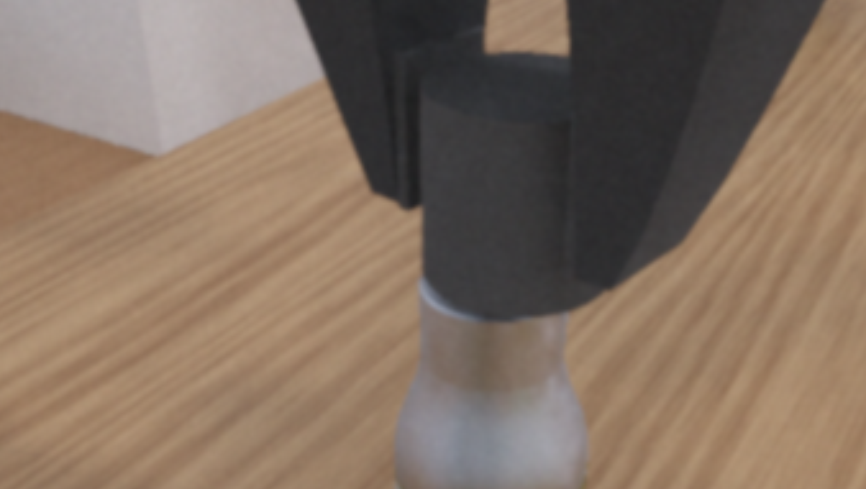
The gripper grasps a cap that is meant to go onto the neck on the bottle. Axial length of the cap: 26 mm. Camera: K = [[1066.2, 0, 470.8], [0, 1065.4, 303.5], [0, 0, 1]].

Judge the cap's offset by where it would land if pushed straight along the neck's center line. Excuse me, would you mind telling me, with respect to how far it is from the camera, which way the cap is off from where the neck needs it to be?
Too near the camera
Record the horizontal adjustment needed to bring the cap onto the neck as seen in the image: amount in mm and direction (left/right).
3.1 mm left
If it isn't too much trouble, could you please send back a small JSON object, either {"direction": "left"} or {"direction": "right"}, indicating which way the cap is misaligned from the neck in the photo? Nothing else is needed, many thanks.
{"direction": "right"}
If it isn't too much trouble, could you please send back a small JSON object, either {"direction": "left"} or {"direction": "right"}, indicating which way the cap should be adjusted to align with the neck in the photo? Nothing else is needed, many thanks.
{"direction": "left"}
